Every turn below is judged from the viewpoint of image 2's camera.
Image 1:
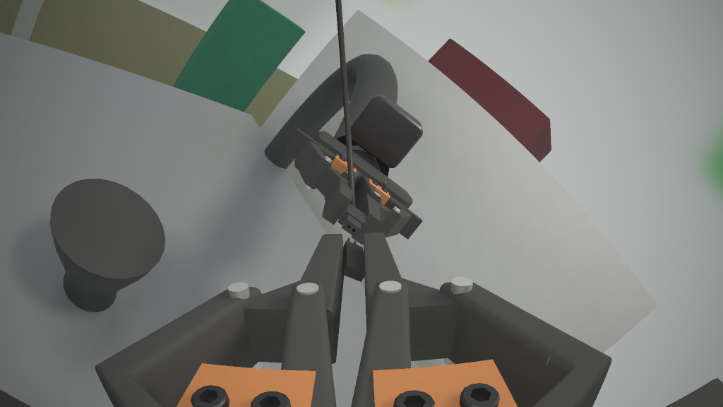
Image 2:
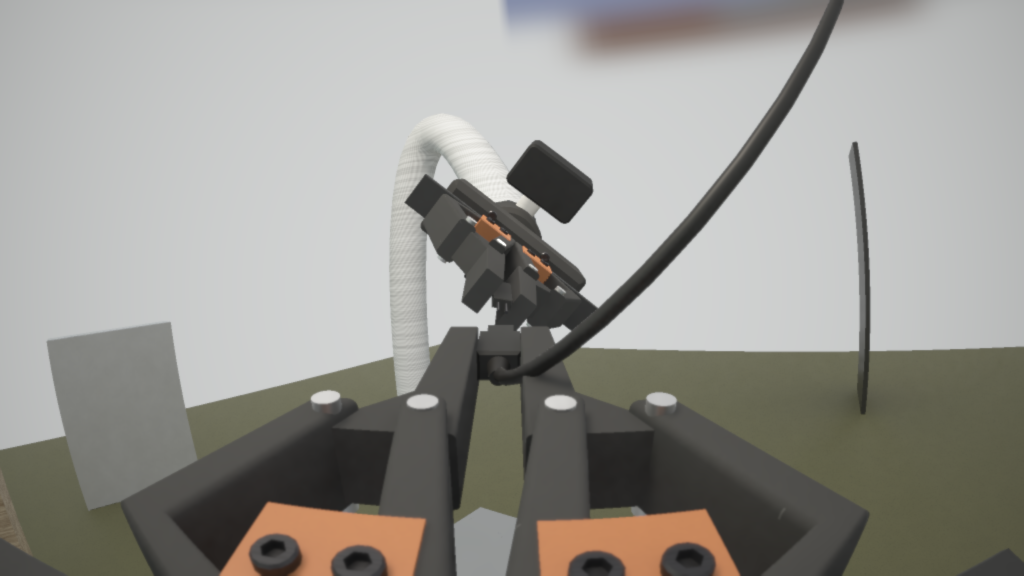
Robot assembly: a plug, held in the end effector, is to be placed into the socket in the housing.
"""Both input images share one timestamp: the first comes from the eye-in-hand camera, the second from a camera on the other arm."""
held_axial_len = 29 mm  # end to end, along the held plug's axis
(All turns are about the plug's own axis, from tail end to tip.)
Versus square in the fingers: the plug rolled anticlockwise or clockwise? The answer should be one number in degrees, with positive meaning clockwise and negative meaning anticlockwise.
-27
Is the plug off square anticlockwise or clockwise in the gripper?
anticlockwise
